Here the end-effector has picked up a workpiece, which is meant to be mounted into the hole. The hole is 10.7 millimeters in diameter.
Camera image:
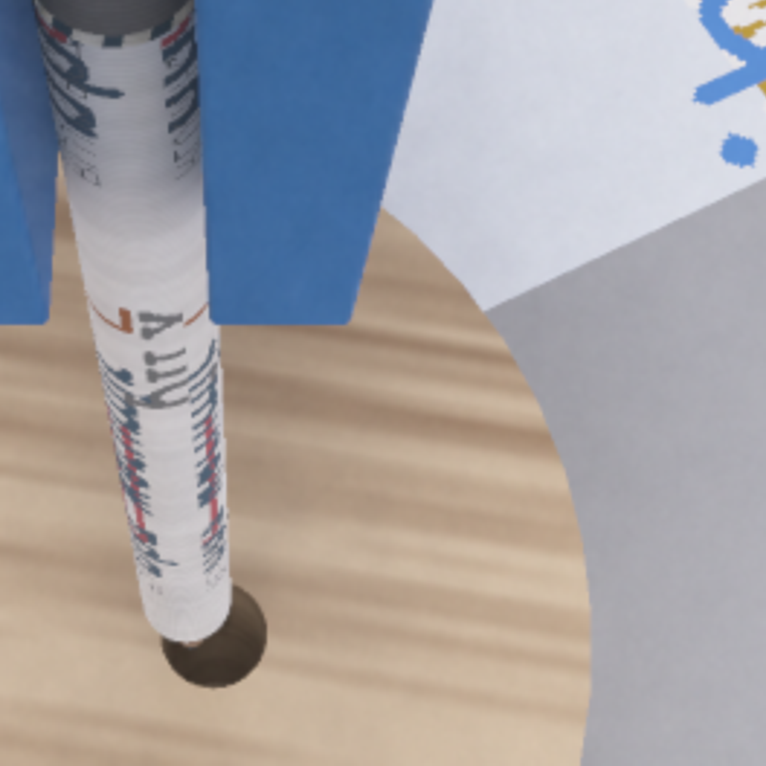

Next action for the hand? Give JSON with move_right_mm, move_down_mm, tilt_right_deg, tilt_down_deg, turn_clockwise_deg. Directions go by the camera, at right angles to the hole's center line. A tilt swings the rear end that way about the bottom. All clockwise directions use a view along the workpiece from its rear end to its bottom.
{"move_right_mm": 2.1, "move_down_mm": -1.8, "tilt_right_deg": 0, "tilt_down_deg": 0, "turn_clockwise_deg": 0}
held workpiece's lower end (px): (192, 646)
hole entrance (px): (213, 633)
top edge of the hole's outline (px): (214, 580)
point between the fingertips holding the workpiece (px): (135, 117)
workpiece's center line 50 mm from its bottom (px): (173, 478)
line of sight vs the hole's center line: 15°
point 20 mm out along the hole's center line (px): (210, 576)
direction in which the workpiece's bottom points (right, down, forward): [0.00, 0.51, 0.86]
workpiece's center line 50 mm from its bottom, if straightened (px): (175, 478)
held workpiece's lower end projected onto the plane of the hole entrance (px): (192, 652)
